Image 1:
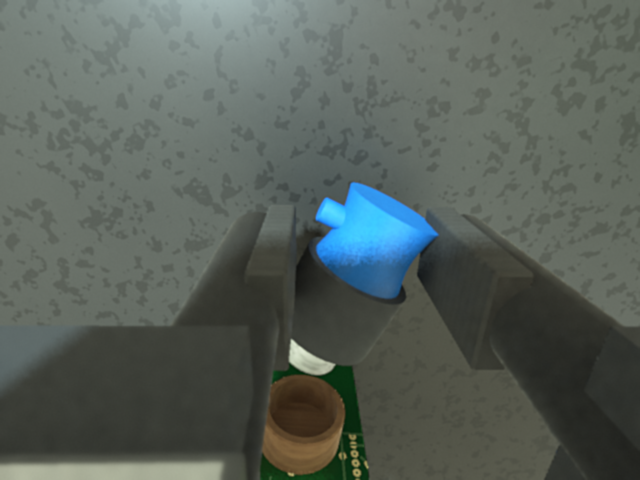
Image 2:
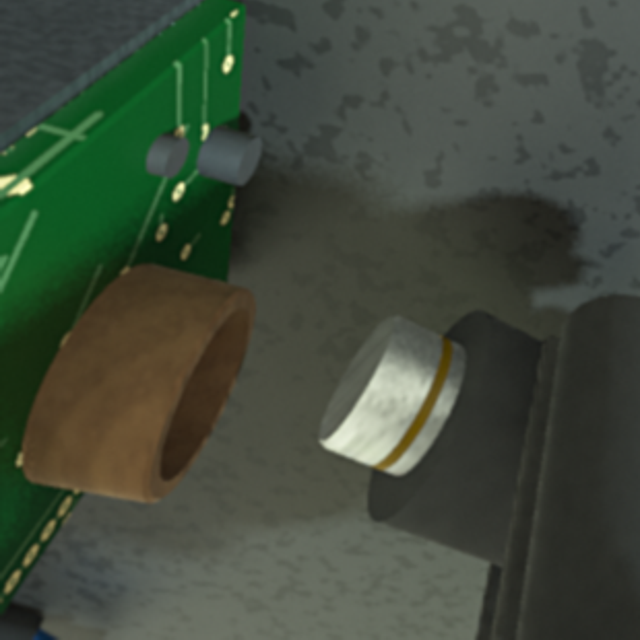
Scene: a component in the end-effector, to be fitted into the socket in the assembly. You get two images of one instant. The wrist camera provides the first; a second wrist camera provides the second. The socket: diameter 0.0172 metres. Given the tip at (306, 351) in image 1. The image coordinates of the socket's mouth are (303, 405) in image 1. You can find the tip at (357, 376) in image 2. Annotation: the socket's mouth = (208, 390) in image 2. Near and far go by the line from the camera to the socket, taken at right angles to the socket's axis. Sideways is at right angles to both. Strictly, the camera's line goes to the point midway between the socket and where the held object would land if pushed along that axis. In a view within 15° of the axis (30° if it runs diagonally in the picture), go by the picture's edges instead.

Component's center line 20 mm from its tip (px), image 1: (345, 288)
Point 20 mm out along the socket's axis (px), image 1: (314, 342)
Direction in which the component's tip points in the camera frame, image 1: [-0.45, 0.83, 0.34]
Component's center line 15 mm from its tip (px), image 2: (473, 427)
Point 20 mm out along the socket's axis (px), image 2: (406, 432)
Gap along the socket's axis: 13 mm
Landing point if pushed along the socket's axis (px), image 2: (232, 347)
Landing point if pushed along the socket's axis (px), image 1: (300, 390)

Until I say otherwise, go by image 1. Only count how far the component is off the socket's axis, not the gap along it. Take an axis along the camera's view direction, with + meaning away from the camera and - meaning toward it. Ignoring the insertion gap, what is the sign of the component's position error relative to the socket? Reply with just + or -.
+

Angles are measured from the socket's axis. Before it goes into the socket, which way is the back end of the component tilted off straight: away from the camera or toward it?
The back end is tilted 2° away from the camera.

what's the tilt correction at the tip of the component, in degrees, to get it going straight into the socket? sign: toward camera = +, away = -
-2°

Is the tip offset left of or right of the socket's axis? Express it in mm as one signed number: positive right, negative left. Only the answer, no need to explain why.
-1

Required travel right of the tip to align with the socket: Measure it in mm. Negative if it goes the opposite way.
1

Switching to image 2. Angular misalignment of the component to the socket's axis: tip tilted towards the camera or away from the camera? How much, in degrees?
16° towards

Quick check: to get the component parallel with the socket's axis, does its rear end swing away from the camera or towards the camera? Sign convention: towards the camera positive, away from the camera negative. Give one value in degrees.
16
